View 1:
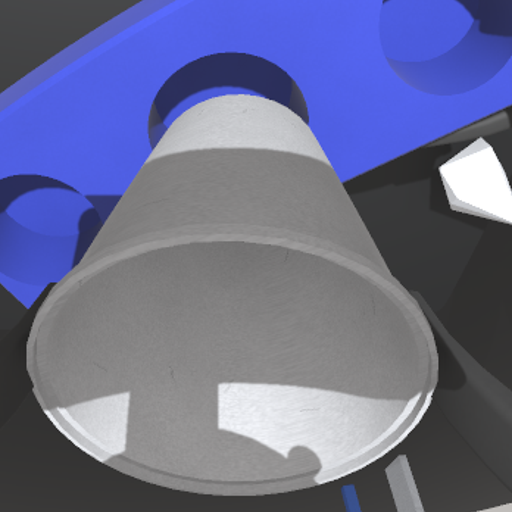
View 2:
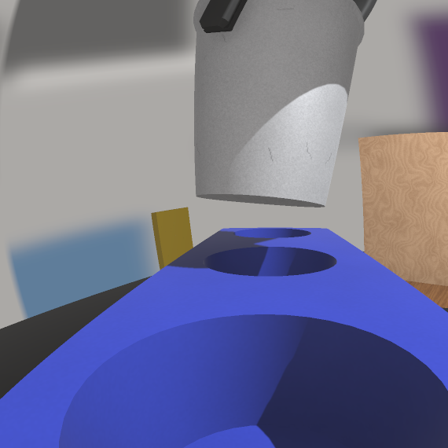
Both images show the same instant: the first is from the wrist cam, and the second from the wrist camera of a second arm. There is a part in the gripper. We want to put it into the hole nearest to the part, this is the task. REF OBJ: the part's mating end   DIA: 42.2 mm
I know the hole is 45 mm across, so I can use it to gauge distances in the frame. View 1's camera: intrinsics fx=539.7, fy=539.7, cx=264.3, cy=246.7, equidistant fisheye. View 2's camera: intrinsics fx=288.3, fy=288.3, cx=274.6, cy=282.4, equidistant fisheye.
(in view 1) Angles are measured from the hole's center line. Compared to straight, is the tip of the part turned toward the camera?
No
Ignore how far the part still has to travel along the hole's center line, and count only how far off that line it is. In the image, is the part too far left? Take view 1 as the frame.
No
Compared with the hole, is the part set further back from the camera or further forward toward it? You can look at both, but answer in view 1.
Further back
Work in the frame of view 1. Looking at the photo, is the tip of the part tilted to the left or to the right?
To the right.
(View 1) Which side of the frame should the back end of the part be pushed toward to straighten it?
Right
